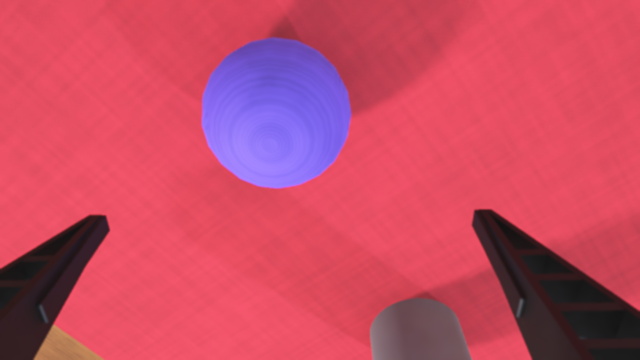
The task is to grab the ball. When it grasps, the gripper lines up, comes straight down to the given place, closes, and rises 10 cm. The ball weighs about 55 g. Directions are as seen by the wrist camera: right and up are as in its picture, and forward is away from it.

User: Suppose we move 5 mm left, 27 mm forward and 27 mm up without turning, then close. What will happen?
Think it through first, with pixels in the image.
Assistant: Open fingertips: [128, 136] and [430, 131]
Their height above the table: 50 mm
Way in: clear.
The fingers overlap it by 6 mm from their tips.
They meet a corner or a slope.
That's too steep for friction to hold.
Answer: It slips out of the fingers as they lift.

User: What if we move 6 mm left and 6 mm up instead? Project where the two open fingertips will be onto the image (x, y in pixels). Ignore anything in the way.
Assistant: [89, 202] and [452, 197]

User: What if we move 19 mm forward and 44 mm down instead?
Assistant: [134, 352] and [453, 348]

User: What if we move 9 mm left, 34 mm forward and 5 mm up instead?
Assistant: [125, 200] and [416, 196]

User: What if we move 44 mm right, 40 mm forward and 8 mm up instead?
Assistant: [276, 190] and [557, 186]
